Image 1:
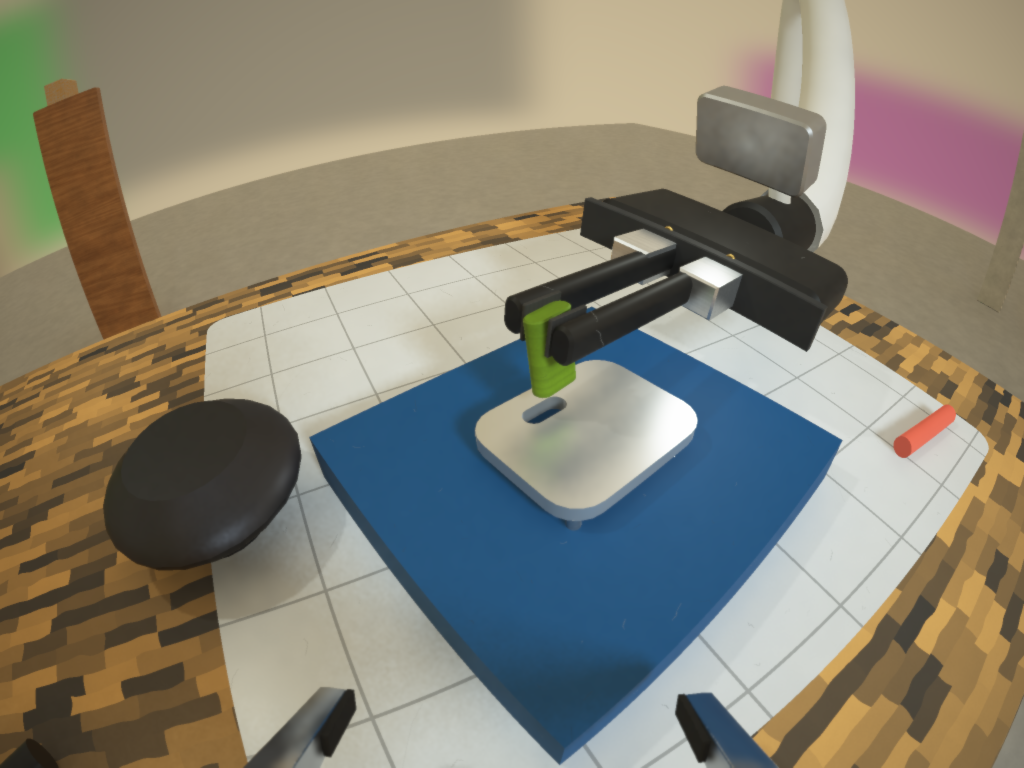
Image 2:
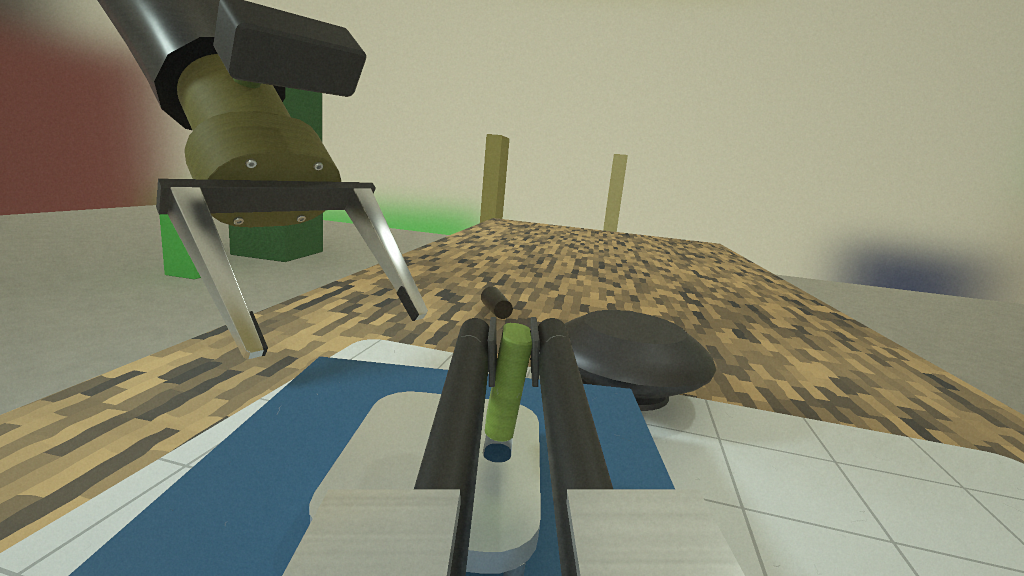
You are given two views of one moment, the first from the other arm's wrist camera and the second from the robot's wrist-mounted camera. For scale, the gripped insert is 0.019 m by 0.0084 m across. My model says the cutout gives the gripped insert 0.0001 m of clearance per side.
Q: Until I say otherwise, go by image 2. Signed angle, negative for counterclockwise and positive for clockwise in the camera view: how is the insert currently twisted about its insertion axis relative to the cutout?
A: -3°

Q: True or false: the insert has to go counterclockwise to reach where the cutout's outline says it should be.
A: False.

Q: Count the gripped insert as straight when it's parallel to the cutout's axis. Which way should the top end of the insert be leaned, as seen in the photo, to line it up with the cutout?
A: Left

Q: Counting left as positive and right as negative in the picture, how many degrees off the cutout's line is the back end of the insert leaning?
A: -6°

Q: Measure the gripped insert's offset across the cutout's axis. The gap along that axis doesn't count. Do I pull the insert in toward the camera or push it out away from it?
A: Push it out away from the camera, 4.5 mm.

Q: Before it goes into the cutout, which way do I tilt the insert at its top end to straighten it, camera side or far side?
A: Camera side
